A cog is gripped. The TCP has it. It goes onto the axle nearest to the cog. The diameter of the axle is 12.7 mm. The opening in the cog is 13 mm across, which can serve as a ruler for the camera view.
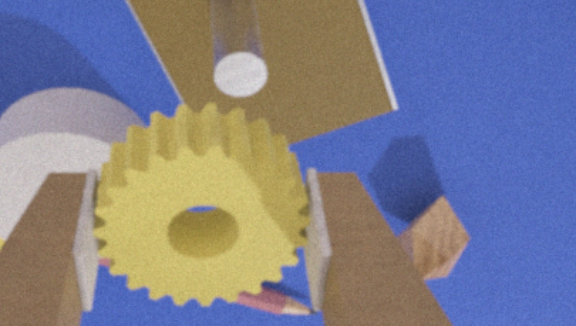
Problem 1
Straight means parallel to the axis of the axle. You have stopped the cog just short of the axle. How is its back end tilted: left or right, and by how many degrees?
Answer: Right, 2°
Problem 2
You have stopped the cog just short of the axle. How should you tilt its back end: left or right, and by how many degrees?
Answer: Left, 2°
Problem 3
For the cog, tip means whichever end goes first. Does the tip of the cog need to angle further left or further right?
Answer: Further right
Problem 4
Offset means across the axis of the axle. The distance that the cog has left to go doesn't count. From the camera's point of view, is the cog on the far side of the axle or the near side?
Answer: The near side
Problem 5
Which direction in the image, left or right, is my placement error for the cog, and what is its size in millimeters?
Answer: Left, 10 mm
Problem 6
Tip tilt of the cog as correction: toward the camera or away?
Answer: As correction, the tip should be tilted 2° toward the camera.
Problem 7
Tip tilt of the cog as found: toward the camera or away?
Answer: As found, the tip is tilted 2° away from the camera.
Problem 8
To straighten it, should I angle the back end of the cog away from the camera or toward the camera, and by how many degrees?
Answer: Away from the camera, 2 degrees
